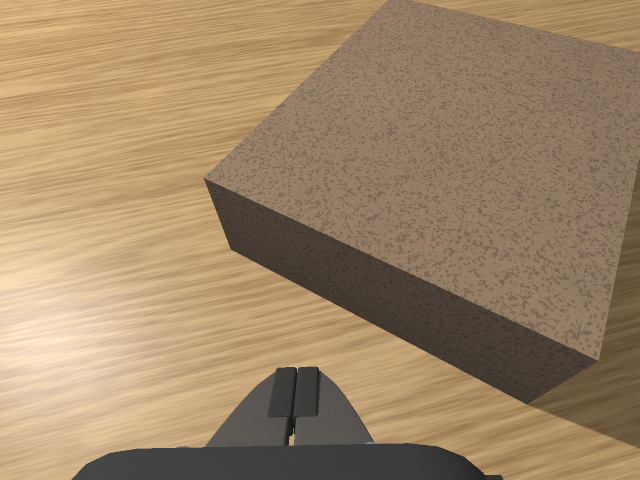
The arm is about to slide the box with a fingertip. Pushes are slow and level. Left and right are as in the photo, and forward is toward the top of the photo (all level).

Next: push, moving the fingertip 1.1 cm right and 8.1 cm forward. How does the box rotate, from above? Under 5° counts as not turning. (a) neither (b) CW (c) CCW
b

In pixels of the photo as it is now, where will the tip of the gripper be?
(330, 184)

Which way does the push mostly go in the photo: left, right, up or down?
up
